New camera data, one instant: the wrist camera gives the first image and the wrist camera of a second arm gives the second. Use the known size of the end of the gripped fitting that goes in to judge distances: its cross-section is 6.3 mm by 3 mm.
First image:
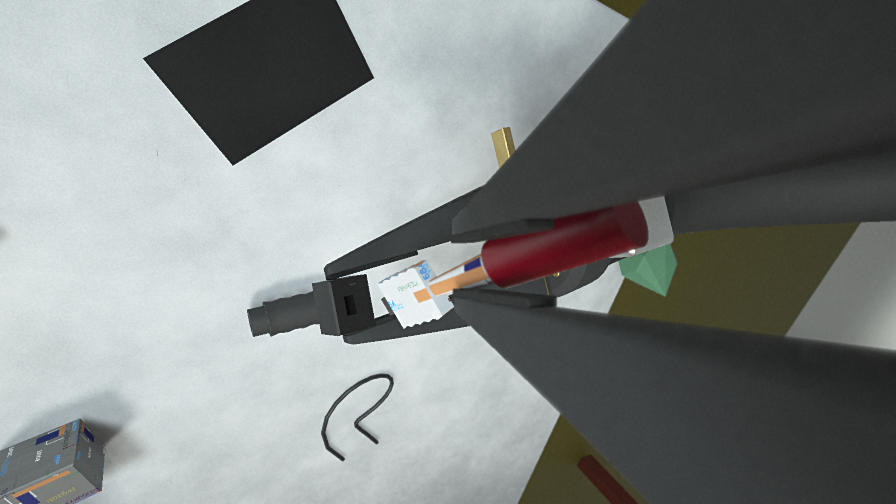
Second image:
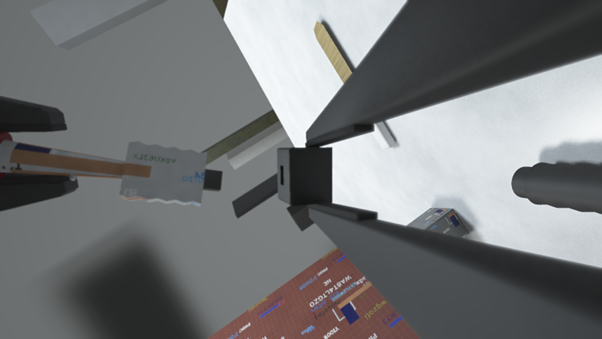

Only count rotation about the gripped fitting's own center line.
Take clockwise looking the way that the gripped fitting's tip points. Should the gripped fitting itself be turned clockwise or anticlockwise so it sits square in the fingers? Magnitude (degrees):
25° clockwise
